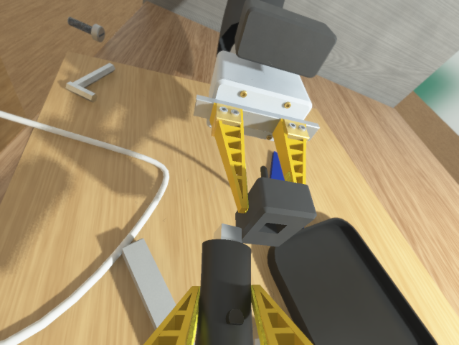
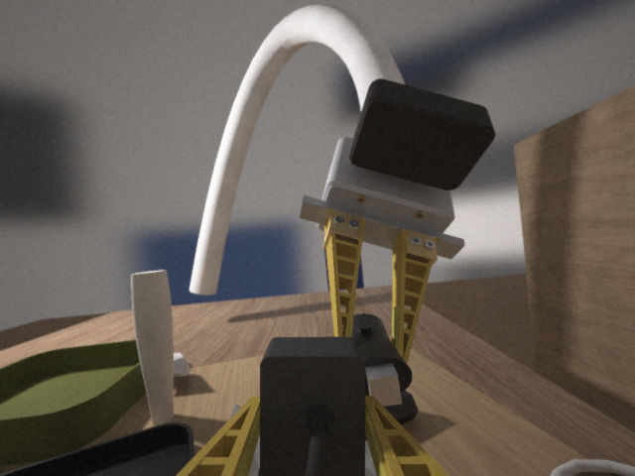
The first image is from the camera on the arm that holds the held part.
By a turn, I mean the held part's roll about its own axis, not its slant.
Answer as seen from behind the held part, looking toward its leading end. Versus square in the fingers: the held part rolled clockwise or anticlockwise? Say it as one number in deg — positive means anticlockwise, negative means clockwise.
-24

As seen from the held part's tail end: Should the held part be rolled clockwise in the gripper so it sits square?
no
